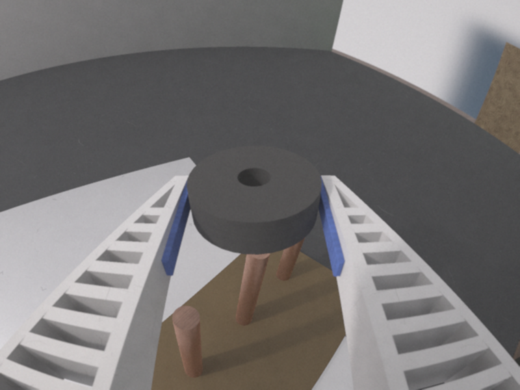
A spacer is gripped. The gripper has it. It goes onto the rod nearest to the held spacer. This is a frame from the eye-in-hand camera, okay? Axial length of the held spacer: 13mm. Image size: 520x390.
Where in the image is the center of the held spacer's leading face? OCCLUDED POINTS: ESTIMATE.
(254, 208)
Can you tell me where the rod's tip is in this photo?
(259, 250)
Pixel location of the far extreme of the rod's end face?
(260, 241)
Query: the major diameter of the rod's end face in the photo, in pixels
23 px
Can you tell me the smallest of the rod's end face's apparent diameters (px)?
17 px
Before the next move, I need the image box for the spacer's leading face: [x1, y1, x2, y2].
[192, 174, 316, 255]
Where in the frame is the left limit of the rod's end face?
(248, 247)
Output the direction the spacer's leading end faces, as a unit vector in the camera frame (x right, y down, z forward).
[0.00, 0.80, 0.60]
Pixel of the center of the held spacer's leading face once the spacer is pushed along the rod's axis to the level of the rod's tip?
(244, 265)
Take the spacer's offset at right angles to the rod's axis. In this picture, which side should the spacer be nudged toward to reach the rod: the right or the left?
It should be nudged toward the right.
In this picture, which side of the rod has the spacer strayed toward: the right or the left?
It has strayed toward the left.
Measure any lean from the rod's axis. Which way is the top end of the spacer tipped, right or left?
It's tipped left.
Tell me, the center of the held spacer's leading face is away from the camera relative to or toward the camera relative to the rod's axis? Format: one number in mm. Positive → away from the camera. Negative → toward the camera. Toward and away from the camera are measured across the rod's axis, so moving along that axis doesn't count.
-9.9
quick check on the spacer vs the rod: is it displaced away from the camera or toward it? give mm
toward the camera, 9.9 mm
